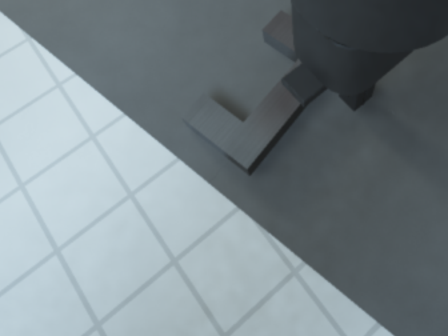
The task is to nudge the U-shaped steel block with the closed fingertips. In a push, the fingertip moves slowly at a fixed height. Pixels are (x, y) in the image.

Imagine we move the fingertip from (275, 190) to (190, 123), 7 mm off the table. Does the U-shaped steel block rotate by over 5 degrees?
Yes.
